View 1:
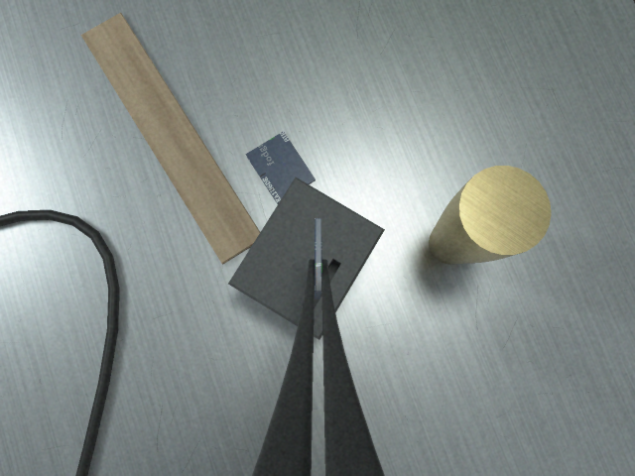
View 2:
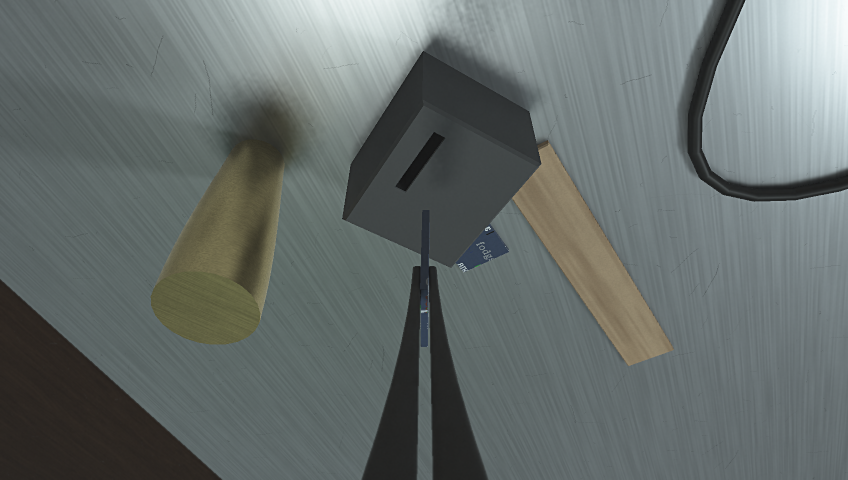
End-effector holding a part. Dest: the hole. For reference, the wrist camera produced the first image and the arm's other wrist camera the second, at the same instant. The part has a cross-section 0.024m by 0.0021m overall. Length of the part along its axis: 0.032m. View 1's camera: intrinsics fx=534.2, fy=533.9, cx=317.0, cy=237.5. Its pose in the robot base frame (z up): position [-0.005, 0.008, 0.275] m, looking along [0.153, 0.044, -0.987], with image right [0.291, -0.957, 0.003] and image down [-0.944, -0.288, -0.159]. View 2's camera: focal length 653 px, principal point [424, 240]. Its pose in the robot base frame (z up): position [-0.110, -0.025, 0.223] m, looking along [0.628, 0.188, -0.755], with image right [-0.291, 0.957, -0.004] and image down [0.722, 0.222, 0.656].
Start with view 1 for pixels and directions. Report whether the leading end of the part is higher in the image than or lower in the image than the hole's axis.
Higher

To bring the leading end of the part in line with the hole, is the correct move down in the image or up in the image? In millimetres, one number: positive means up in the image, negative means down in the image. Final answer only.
-4.4

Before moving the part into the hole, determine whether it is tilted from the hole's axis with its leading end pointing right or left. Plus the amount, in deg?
Left, 0.7 degrees

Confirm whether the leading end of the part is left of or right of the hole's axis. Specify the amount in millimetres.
Left, 2.4 mm

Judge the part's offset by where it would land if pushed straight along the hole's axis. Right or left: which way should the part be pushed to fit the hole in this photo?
It should be pushed to the right.

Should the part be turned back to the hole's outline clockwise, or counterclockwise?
clockwise

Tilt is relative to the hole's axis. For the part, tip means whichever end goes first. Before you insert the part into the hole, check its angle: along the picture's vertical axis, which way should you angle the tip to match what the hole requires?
Up

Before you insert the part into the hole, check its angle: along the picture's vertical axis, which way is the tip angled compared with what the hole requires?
Down
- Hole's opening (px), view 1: [322, 285]
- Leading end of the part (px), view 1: [317, 268]
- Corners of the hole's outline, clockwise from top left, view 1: [333, 258], [341, 263], [311, 313], [303, 308]
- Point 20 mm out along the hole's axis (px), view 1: [322, 282]
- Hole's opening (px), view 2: [419, 163]
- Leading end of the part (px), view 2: [425, 239]
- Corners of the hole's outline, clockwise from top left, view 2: [433, 132], [444, 138], [405, 191], [395, 186]
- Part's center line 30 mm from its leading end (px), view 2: [424, 314]
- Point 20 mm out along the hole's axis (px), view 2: [418, 198]
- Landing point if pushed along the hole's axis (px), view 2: [426, 173]
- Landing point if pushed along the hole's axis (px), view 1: [316, 276]

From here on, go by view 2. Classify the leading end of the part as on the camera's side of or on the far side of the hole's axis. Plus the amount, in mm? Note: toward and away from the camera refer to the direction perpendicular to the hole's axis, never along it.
Far side, 4.4 mm

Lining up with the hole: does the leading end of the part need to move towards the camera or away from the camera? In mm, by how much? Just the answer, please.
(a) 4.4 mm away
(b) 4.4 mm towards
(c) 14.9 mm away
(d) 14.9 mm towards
b

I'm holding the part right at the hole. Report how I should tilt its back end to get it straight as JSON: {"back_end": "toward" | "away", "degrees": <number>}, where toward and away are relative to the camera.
{"back_end": "toward", "degrees": 2.0}

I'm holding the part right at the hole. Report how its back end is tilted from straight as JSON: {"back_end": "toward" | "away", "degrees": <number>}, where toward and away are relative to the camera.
{"back_end": "away", "degrees": 2.0}
